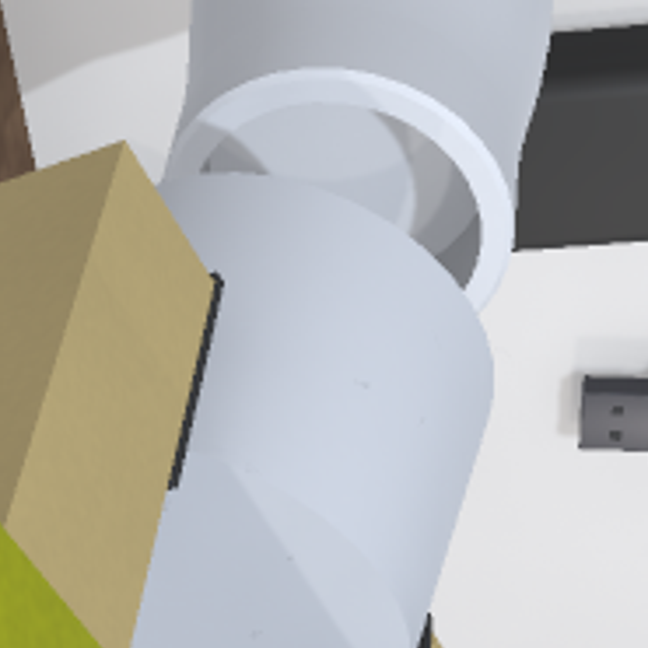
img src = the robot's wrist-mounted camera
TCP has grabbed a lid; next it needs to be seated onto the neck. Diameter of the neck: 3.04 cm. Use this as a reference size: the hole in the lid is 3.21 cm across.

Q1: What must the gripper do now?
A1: Swing the lid's tail end 9° to the right and 6° nearer to the camera, pivoting on its leading end. Shift the lid 2 mm to the right and 2 mm nearer to the camera. Then guide it straight on.
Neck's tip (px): (335, 230)
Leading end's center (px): (284, 346)
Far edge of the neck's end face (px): (311, 359)
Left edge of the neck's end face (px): (166, 196)
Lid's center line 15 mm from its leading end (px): (227, 480)
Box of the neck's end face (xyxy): [166, 79, 506, 362]
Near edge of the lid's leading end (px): (308, 182)
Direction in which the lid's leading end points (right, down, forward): [0.23, -0.75, 0.62]
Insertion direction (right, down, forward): [0.06, -0.72, 0.69]
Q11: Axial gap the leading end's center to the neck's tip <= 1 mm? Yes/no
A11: No
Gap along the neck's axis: 14 mm
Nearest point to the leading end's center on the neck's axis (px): (317, 335)
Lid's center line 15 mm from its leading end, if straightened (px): (260, 473)
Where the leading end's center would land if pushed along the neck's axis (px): (304, 241)
